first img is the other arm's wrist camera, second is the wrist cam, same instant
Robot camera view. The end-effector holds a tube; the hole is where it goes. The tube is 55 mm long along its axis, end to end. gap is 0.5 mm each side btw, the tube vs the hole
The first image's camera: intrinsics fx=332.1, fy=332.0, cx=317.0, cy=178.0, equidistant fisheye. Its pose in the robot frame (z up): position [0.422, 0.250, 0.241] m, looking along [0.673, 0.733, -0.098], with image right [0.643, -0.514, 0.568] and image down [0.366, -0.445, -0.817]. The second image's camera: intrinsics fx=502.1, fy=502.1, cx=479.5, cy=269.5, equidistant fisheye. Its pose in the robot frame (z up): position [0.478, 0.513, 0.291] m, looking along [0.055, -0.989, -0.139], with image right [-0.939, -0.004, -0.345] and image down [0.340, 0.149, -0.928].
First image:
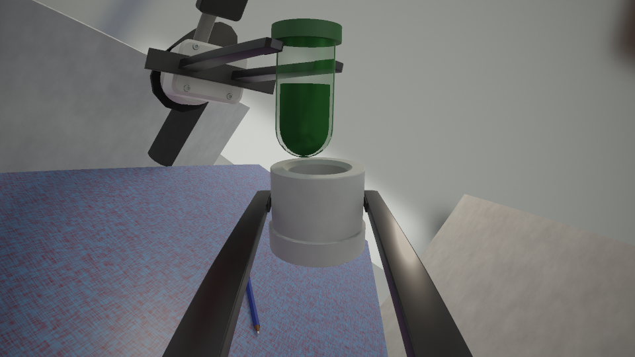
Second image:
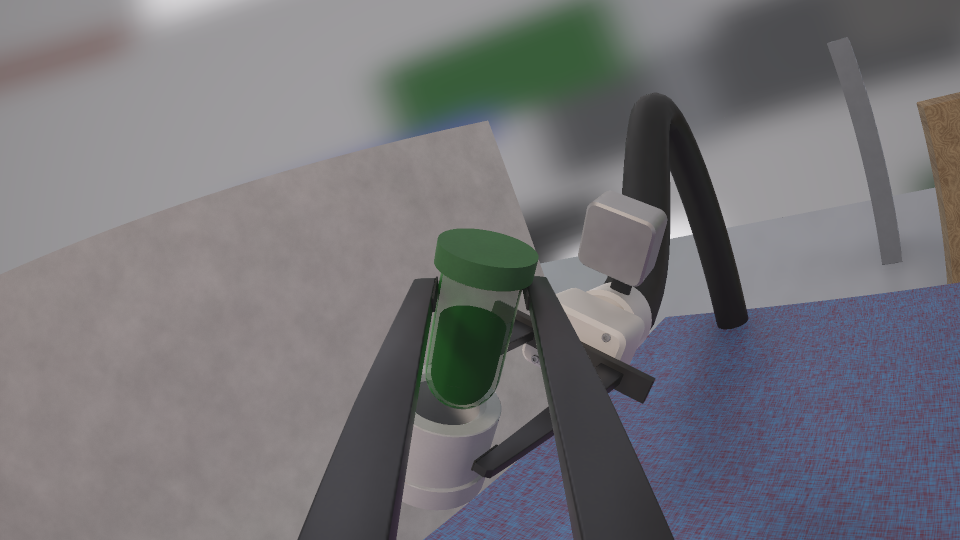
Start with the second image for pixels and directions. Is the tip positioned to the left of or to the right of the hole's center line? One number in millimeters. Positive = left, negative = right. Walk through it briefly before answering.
Tip at (456, 400), hole at (445, 397)
Gap along the axis ≈ 3.6 mm
Pushed straight in, it lands at (455, 408)
Its miss has a component of 11.9 px right
Scale that way ≈ 2.96 px/mm
Offset = 11.9 / 2.96 = 4.0 mm
Final answer: -4.0
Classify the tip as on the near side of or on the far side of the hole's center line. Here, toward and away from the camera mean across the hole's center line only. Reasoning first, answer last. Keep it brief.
The second image: tip at (456, 400), hole at (445, 397)
The first image: tip at (303, 156), hole at (317, 166)
Let g be the gap along the axis, d the offset away from the second image's camera, and s the offset to the right in the second image
s ≈ 4.0 mm
In the second image it looks -0.2 mm out along the axis: 0.8 g + 0.6 d - 0.01 s = -0.2
In the first image it looks 4.0 mm out along the axis: 0.98 g - 0.19 d - 0.11 s = 4.0
Solving: g = 3.6 mm, d = -5.0 mm
Final answer: Near side
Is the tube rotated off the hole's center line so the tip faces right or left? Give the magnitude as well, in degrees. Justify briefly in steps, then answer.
Tip at (456, 400)
50 mm back along its center line: (485, 262)
If it were straight, that would be at (489, 262)
The difference has a component of 4.3 px left
At about 3.51 px/mm, that's 4.3 / 3.51 = 1.2 mm
Its back end leans asin(1.2 / 50) = 1° that way, so its tip points right
Final answer: Right, 1°
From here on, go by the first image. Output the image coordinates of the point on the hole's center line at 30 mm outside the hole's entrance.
(318, 93)
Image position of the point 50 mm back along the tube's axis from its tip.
(306, 37)
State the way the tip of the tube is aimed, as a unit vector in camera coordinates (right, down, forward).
[-0.03, 0.97, 0.24]
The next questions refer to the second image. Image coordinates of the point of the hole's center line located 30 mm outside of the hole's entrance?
(462, 322)
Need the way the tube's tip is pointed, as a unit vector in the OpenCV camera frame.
[-0.18, 0.91, 0.38]
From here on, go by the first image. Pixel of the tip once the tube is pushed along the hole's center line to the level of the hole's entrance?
(303, 165)
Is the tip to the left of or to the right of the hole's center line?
Left
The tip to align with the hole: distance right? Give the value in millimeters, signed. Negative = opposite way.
5.9
